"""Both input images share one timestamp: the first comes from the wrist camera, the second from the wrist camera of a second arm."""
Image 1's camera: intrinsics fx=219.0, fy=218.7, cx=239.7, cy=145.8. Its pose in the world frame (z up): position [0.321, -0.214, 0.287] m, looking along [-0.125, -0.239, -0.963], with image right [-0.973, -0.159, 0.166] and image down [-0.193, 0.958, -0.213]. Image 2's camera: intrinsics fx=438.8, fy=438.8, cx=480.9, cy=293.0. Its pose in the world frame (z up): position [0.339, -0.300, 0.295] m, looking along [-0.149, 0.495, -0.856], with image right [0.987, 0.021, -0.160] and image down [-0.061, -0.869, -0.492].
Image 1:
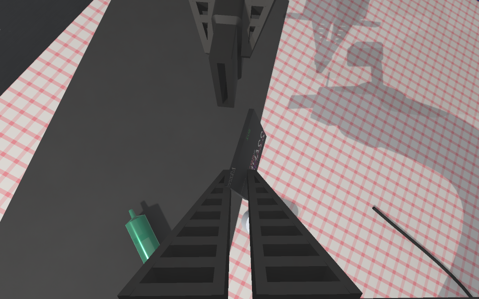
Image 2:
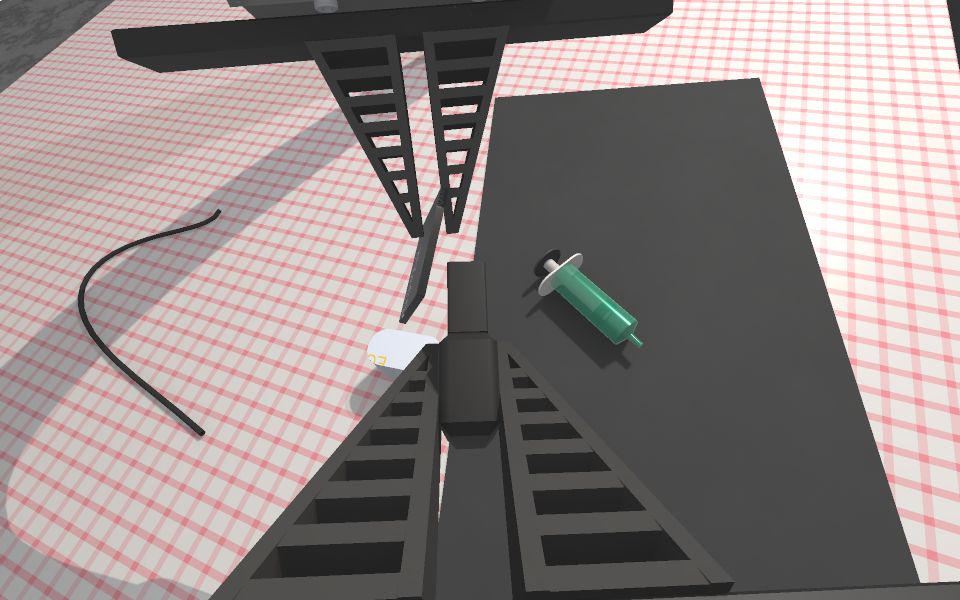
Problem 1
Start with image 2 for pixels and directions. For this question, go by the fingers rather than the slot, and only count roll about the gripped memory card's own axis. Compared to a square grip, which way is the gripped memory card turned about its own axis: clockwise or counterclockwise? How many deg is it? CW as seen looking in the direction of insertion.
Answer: Counterclockwise, 19°
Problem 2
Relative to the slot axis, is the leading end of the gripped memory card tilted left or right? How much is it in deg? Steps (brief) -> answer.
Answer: Leading end at [410, 311]
30 mm back along its center line: [432, 215]
If it were straight, that would be at [413, 213]
The difference has a component of 19.4 px right
At about 3.5 px/mm, that's 19.4 / 3.5 = 5.5 mm
Its back end leans asin(5.5 / 30) = 11° that way, so its leading end points left
Answer: Left, 11°
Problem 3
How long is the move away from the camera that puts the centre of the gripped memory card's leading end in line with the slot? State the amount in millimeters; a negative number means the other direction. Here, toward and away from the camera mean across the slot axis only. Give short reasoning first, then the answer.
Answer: Image 2: leading end at [410, 311], slot at [466, 292]
Image 1: leading end at [258, 123], slot at [223, 86]
Let g be the gap along the axis, d the offset away from image 2's camera, and s the offset to the right in image 2
s ≈ -13.3 mm
In image 2 it looks -4.5 mm out along the axis: 0.92 g - 0.4 d - 0.03 s = -4.5
In image 1 it looks 12.7 mm out along the axis: 0.82 g + 0.55 d + 0.13 s = 12.7
Solving: g = 3.7 mm, d = 20.7 mm
Answer: -20.7
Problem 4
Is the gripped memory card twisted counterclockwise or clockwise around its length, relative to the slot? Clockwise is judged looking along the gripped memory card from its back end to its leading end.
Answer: Counterclockwise
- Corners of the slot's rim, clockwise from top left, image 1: [216, 62], [224, 63], [228, 104], [222, 104]
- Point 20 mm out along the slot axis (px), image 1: [215, 137]
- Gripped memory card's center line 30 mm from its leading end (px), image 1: [239, 189]
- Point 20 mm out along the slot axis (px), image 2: [465, 214]
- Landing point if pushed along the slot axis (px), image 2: [410, 324]
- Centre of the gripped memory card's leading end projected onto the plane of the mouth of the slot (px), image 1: [259, 116]
